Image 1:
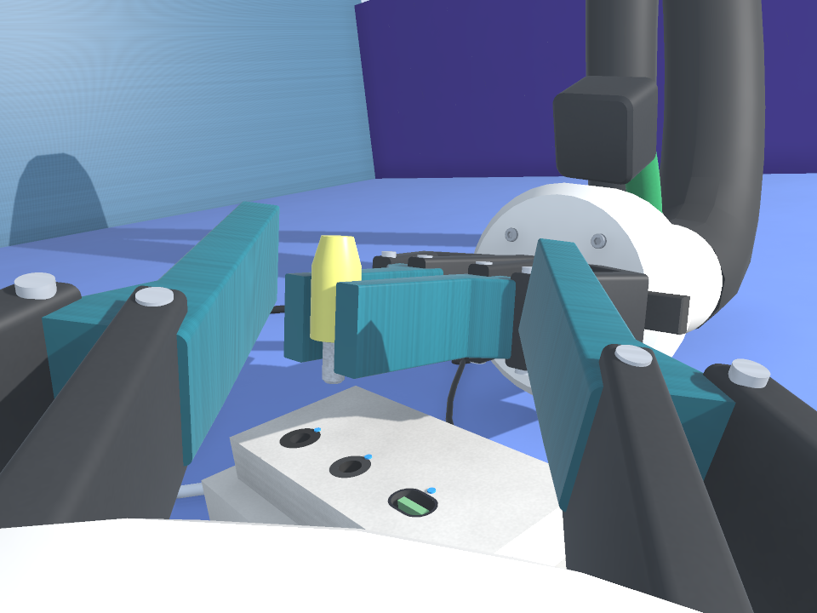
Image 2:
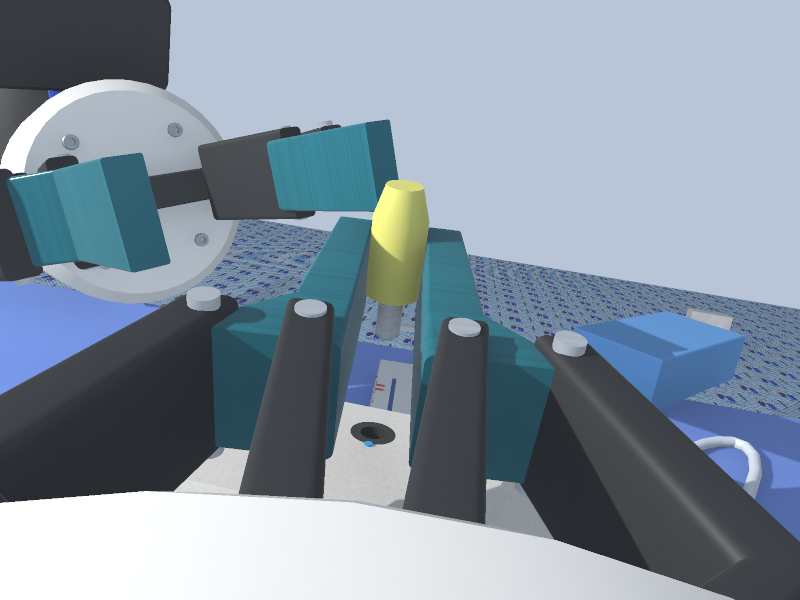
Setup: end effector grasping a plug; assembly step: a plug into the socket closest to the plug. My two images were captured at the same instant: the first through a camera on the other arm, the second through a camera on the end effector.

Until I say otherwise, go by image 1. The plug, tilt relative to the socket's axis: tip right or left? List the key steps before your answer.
Tip at (333,381)
30 mm back along its center line: (336,258)
If it were straight, that would be at (314,261)
The difference has a component of 22.4 px right
At about 4.32 px/mm, that's 22.4 / 4.32 = 5.2 mm
Its tail end leans asin(5.2 / 30) = 10° that way, so its tip points left
=> Left

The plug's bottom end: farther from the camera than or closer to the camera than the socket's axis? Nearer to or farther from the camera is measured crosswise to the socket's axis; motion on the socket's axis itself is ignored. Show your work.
Image 1: tip at (333,381), socket at (350,466)
Image 2: tip at (386,336), socket at (373,432)
Let g be the gap along the axis, d the offset away from image 1's camera, and s the offset to the right in image 1
s ≈ -1.0 mm
In image 1 it looks 20.4 mm out along the axis: 0.88 g + 0.48 d = 20.4
In image 2 it looks -0.1 mm across the axis (right is positive): 0.79 d - 0.61 s = -0.1
Solving: g = 23.7 mm, d = -0.9 mm
=> Closer

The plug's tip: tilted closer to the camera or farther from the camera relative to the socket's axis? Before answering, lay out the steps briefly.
If it were straight, the plug would be seen about 68° from end-on
It's seen about 75° from end-on
Its tail end leans 75 - 68 = 7° farther from the camera, so its tip points closer to the camera
=> Closer
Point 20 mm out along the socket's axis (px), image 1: (339,394)
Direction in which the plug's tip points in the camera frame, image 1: [-0.05, 0.99, 0.15]
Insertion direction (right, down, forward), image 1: [0.11, 0.96, 0.28]
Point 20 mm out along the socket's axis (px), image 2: (384,354)
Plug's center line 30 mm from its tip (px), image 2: (402,210)
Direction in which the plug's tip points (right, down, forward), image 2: [-0.11, 0.89, 0.45]
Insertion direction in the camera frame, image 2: [-0.14, 0.95, 0.26]
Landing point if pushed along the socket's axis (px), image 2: (372,430)
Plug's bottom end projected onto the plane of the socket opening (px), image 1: (346,469)

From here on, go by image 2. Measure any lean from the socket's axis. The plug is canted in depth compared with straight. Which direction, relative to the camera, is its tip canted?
Away from the camera

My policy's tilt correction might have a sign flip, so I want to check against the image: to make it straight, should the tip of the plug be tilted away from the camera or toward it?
The tip should be tilted toward the camera.

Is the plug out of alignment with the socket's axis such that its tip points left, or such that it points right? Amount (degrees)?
Right, 1 deg
